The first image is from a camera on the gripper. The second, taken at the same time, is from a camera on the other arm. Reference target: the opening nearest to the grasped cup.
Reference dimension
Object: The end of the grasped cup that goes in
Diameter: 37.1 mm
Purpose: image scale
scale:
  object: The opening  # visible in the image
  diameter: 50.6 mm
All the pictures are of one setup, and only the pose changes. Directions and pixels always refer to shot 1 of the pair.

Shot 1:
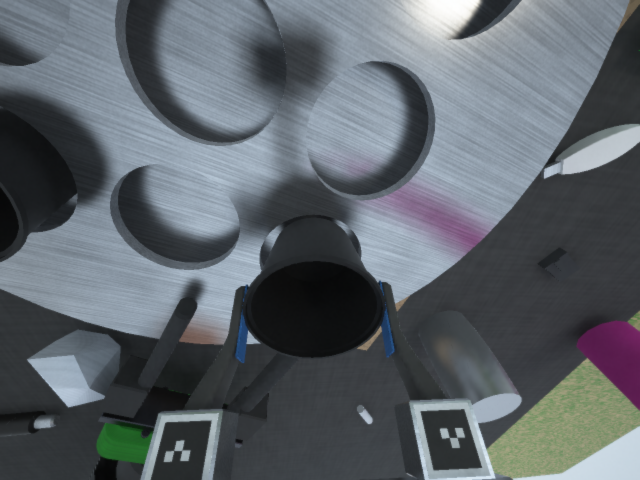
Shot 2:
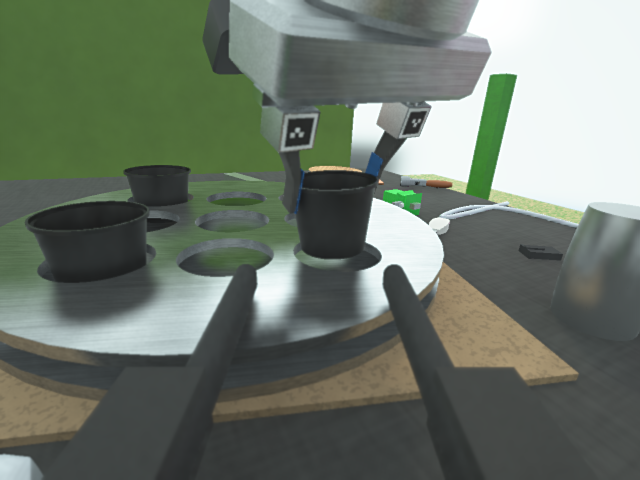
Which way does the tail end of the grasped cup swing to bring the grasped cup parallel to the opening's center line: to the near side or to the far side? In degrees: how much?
Far side, 1°
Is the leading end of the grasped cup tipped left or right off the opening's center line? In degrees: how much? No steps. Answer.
Right, 4°
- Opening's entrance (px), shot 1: (311, 260)
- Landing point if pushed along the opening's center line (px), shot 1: (312, 250)

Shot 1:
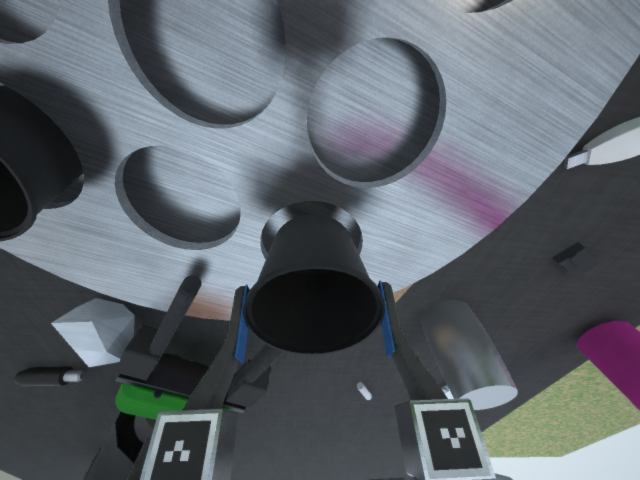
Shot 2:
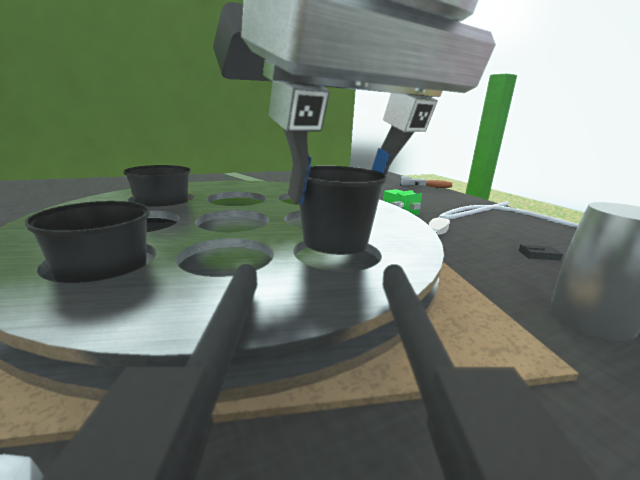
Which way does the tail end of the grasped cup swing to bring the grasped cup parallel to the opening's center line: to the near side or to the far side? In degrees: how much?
0°
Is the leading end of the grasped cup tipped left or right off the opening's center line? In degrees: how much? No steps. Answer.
0°
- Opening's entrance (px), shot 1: (311, 246)
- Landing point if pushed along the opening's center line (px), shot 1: (312, 241)

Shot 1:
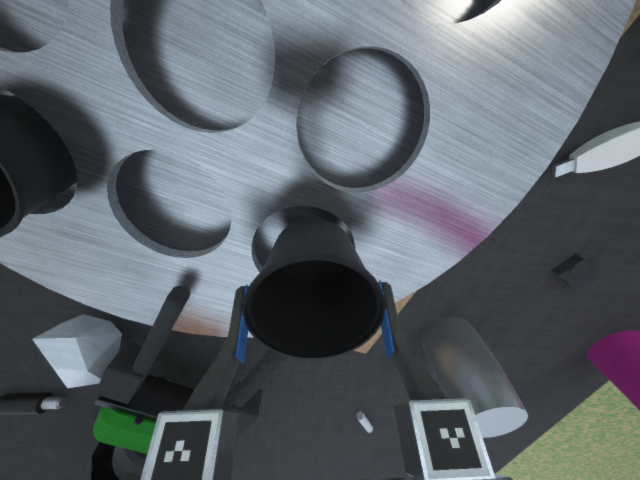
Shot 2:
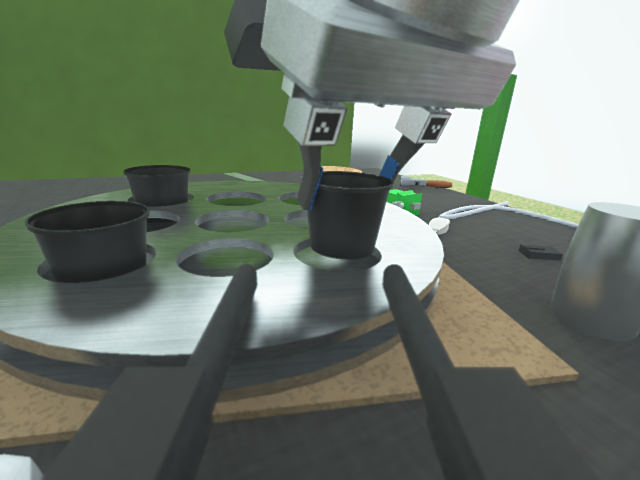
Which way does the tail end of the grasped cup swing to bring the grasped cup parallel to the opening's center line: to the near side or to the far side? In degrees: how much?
0°
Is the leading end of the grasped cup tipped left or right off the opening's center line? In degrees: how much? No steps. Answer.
0°
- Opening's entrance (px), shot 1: (303, 253)
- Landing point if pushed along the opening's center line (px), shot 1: (313, 250)

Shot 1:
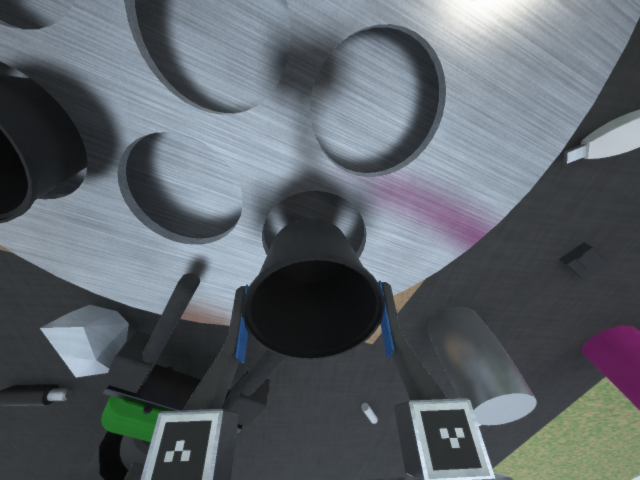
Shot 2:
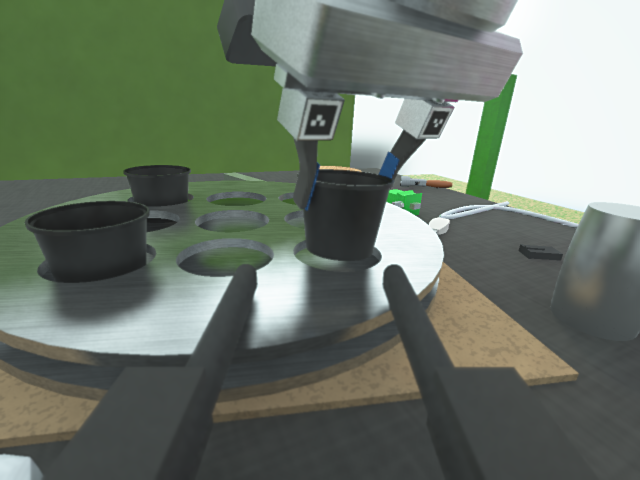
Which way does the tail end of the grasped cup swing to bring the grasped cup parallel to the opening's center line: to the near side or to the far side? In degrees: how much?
Far side, 1°
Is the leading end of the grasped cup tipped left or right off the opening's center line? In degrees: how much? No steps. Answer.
Left, 2°
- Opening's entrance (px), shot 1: (314, 240)
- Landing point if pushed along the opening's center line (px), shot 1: (310, 247)

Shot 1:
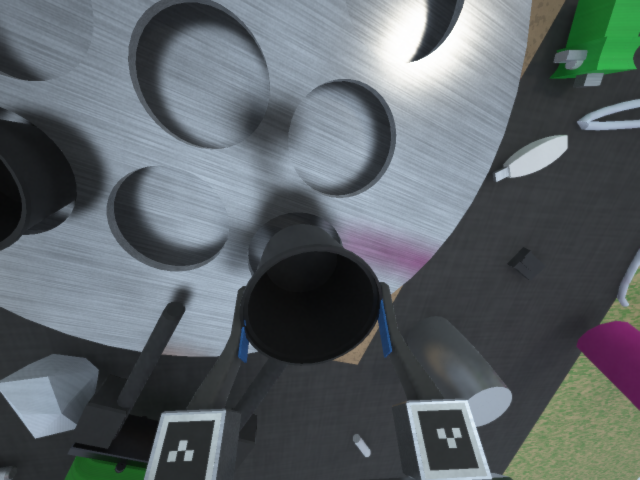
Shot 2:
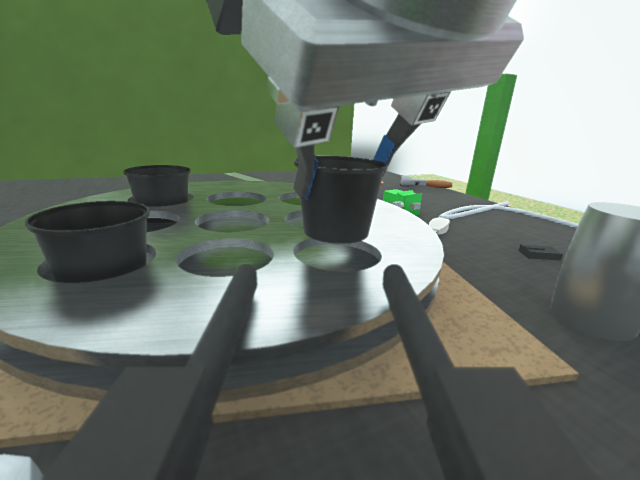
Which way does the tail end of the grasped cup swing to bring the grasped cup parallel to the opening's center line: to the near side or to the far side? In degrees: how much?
0°
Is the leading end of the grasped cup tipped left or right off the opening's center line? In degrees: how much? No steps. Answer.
0°
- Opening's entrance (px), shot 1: (297, 258)
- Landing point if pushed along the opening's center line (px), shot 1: (299, 251)
